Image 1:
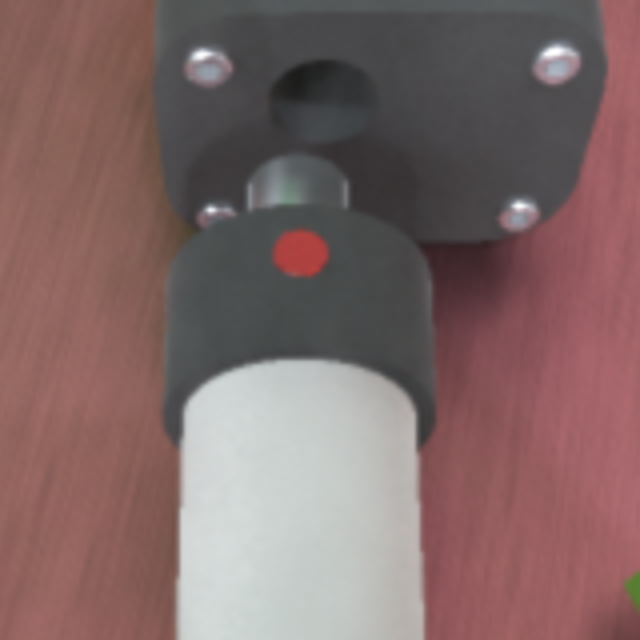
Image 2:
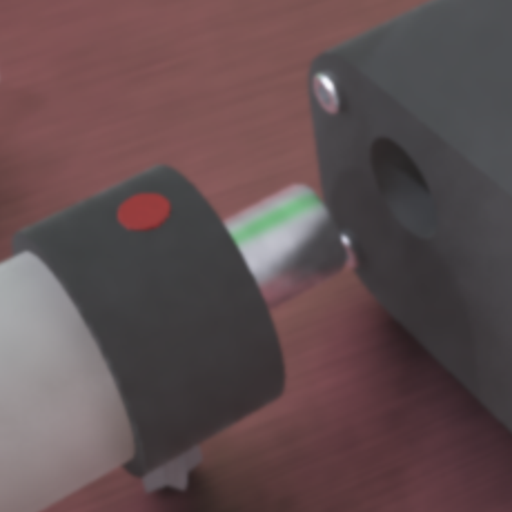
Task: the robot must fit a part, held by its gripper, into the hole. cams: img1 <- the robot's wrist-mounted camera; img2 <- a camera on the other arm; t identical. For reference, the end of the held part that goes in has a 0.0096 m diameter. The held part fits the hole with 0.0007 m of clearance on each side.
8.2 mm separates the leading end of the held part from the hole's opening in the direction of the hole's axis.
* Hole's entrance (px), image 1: [323, 102]
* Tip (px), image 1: [297, 187]
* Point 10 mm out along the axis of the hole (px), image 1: [325, 187]
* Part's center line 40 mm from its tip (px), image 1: [300, 571]
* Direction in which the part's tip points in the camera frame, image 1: [0.00, -0.93, 0.36]
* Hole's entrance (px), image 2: [402, 187]
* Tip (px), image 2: [319, 227]
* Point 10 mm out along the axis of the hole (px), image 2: [316, 234]
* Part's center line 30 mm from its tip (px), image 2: [30, 380]
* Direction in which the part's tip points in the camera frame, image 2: [0.80, -0.40, 0.45]
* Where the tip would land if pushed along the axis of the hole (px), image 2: [388, 189]
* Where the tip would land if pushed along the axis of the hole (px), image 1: [296, 118]
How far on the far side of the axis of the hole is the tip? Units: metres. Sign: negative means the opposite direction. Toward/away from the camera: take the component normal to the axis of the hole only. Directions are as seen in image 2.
0.0033
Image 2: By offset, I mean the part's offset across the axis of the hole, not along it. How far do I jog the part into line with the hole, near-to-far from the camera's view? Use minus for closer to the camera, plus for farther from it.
-3.3 mm
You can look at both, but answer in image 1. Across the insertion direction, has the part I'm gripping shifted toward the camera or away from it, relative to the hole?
It has shifted away from the camera.
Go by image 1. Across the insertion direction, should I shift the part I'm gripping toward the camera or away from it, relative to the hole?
I should shift it toward the camera.
